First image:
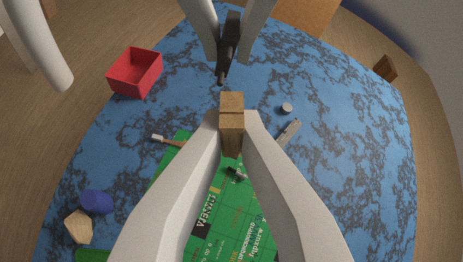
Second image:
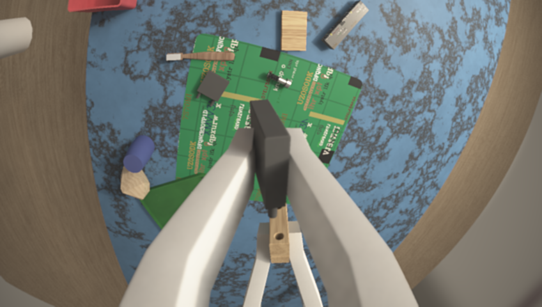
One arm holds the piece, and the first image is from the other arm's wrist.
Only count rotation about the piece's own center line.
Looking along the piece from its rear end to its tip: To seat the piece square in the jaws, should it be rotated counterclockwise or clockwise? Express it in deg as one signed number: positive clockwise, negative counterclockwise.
+13
